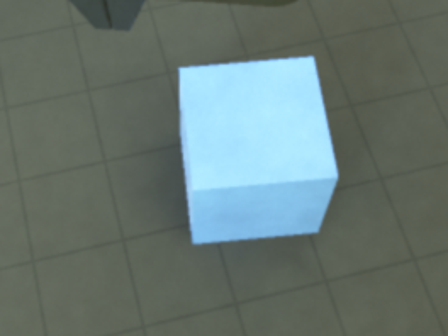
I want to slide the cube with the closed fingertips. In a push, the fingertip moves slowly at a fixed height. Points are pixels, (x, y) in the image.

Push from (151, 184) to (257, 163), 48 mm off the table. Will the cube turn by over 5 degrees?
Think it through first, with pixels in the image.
In the image, it goes mostly right.
The center of mass is at (251, 153). Projected to the push's height, it's at (253, 134).
The push's line passes below the center of mass.
Pushing right, below the center of mass, turns it counterclockwise.
Answer: Yes
